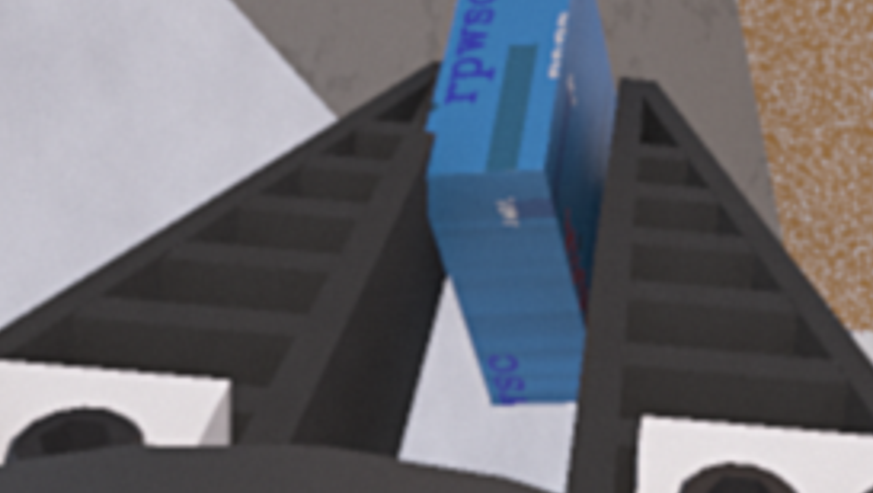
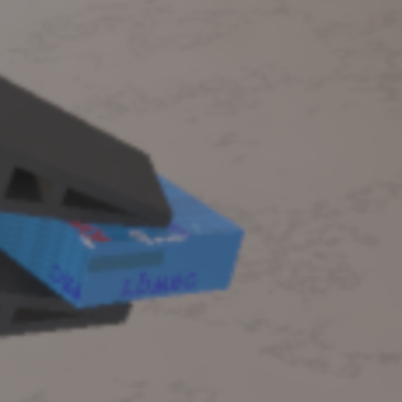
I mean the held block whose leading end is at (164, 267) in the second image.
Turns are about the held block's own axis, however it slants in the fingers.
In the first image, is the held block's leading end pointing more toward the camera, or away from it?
Away
